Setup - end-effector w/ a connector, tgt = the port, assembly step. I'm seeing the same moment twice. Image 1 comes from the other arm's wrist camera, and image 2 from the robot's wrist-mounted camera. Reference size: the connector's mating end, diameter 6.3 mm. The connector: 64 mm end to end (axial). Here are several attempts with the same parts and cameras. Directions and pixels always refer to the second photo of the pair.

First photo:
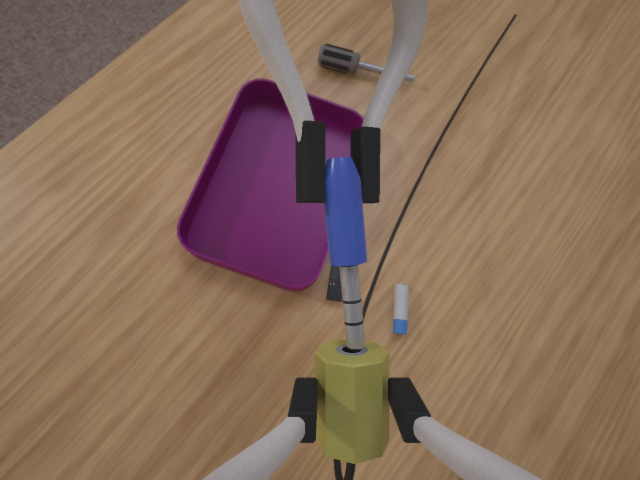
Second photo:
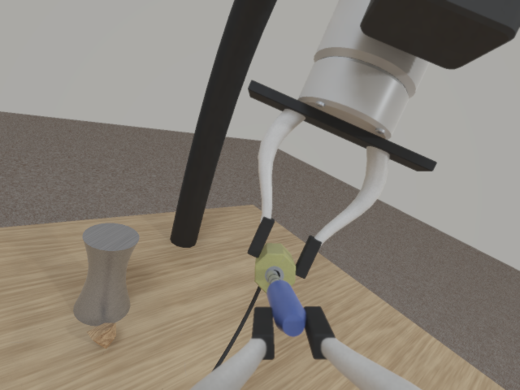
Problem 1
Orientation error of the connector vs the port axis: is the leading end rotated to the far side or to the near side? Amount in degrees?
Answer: 0°
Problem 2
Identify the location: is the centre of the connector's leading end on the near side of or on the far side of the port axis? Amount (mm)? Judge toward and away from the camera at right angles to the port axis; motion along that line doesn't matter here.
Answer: near side, 1 mm
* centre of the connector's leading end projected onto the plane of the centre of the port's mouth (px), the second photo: [271, 274]
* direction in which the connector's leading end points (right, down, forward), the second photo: [-0.09, -0.03, 1.00]
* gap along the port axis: 1 mm

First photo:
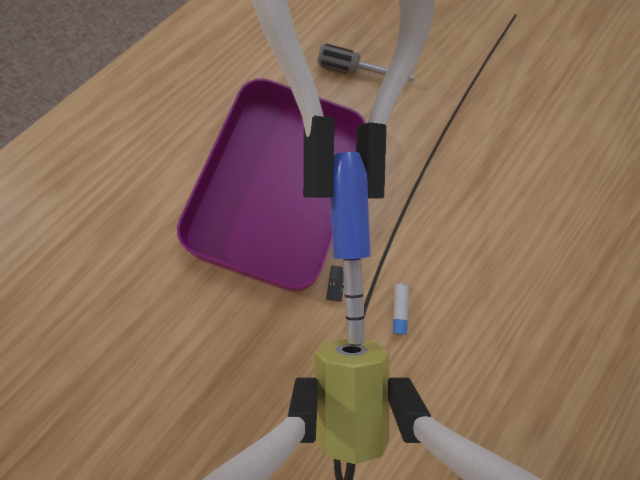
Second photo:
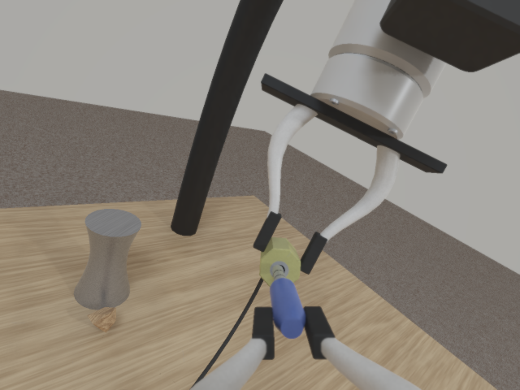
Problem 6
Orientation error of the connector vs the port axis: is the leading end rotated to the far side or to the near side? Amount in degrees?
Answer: near side, 1°
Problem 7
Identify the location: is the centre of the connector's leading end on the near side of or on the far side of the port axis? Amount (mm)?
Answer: near side, 1 mm
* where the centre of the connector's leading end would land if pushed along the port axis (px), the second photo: [277, 268]
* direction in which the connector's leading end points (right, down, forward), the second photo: [-0.03, -0.09, 1.00]
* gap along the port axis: 2 mm

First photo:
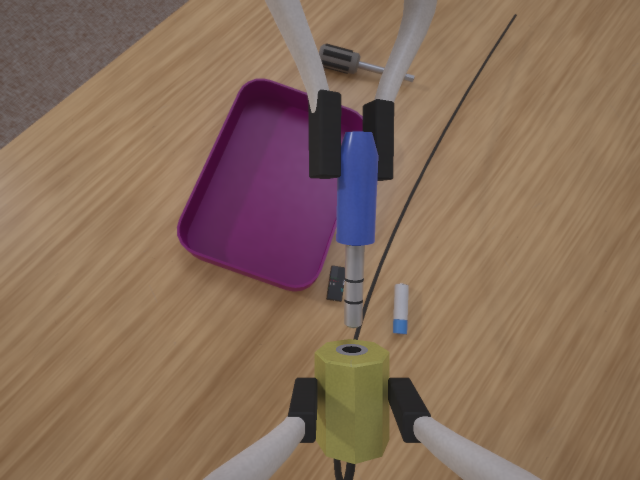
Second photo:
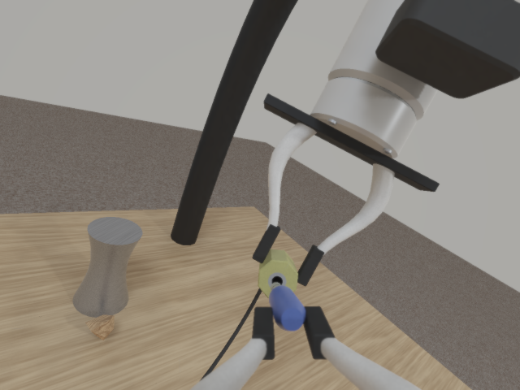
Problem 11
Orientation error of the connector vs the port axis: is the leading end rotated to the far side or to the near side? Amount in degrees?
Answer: far side, 8°
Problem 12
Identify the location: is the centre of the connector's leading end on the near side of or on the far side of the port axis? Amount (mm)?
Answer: far side, 1 mm
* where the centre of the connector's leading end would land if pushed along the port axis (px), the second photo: [275, 283]
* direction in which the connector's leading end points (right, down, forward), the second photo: [-0.04, 0.12, 0.99]
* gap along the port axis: 8 mm

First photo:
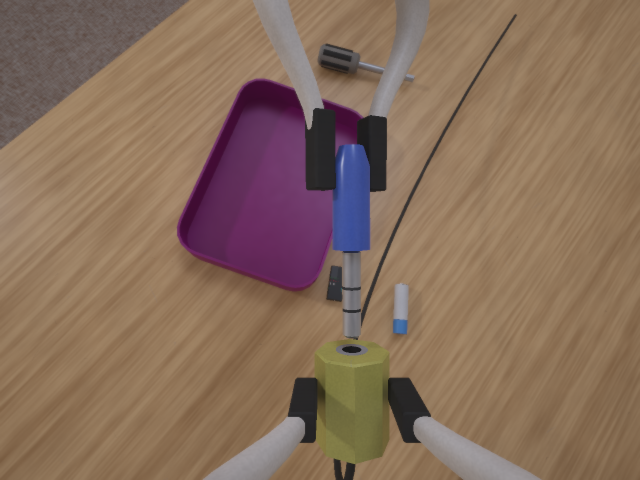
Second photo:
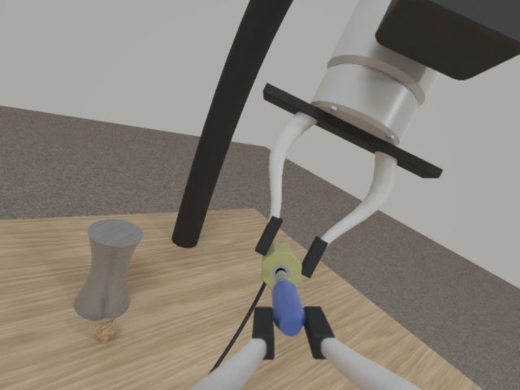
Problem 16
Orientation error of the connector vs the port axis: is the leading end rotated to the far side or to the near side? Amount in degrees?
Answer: 0°
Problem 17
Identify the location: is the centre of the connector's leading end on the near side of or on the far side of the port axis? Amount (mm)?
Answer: 0 mm
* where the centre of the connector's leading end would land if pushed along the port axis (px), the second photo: [280, 273]
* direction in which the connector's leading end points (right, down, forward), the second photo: [0.02, -0.02, 1.00]
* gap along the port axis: 5 mm

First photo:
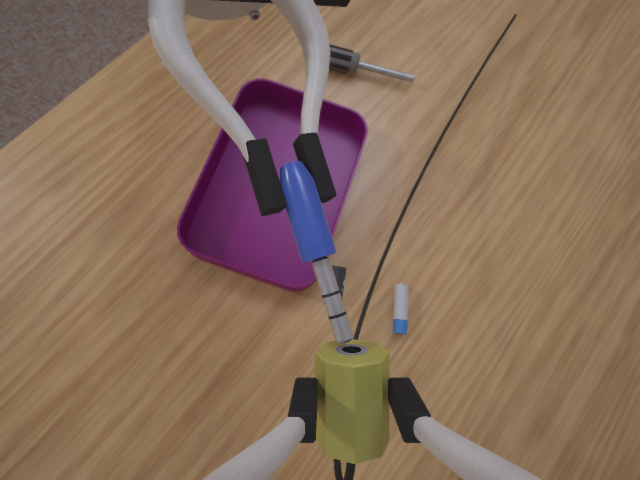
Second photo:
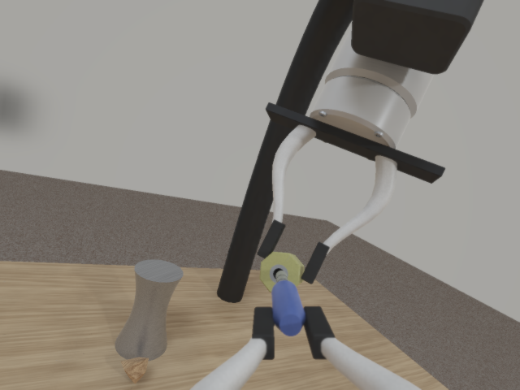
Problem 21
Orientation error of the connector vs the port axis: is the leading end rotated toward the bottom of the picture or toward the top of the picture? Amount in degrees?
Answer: up, 14°
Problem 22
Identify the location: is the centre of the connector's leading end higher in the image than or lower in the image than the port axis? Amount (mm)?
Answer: lower, 1 mm
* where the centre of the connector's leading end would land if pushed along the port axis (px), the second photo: [282, 275]
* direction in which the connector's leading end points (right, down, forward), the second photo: [0.02, -0.02, 1.00]
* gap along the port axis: 3 mm

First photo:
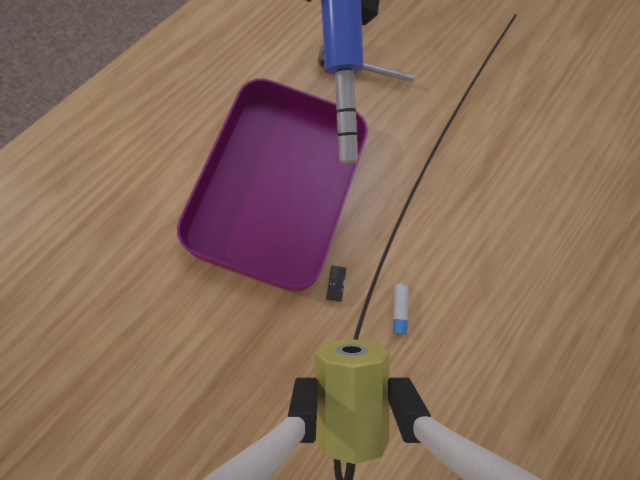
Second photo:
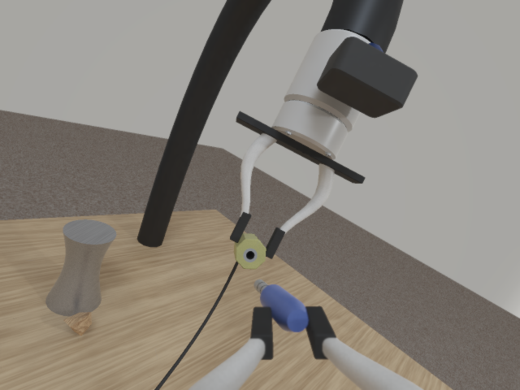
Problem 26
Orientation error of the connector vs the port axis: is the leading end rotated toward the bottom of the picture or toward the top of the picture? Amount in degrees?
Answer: down, 5°
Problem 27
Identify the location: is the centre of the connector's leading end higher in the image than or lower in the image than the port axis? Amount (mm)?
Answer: lower, 3 mm
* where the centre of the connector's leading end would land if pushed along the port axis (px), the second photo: [249, 259]
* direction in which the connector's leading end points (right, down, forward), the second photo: [-0.23, 0.08, 0.97]
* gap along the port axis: 64 mm
